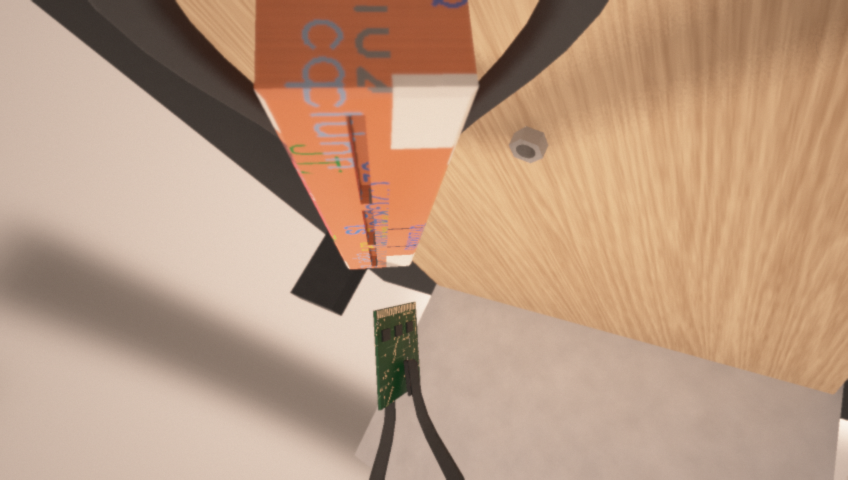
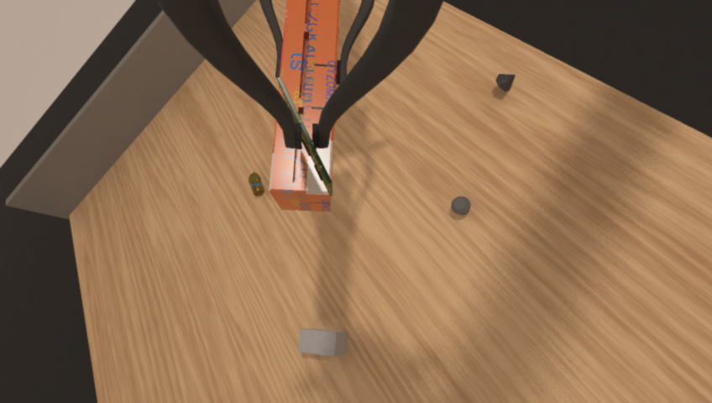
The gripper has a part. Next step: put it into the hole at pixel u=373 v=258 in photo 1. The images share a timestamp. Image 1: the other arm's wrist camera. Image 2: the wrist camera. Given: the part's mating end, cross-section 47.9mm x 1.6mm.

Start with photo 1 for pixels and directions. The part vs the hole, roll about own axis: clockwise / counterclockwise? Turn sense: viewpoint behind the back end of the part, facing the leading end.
Counterclockwise
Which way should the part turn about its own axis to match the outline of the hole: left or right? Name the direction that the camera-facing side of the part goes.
Right
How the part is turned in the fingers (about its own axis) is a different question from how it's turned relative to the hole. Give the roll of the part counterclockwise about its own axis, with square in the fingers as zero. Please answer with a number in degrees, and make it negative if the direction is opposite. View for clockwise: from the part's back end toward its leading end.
+24.5
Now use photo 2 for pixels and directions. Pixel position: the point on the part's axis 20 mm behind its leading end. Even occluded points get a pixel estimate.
(309, 146)
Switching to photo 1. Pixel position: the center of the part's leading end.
(396, 305)
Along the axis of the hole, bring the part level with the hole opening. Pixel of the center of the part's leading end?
(393, 262)
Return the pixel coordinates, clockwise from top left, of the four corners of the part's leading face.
(373, 310), (412, 301), (415, 301), (376, 310)
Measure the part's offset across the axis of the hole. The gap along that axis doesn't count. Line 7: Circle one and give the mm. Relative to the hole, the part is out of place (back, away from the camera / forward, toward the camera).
Back, away from the camera, 16.6 mm
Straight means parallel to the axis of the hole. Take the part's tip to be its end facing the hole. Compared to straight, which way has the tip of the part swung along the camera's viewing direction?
Toward the camera
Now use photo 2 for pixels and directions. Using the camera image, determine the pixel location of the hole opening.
(298, 143)
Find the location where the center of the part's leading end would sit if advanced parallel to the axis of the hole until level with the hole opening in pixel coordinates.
(314, 170)
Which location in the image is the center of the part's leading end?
(311, 156)
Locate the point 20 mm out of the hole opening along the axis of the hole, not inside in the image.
(294, 129)
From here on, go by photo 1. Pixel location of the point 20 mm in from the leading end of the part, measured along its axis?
(398, 343)
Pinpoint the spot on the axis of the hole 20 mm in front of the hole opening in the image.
(375, 298)
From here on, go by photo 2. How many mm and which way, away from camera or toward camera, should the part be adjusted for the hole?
18.6 mm away from the camera.
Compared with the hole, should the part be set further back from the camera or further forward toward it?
Further back
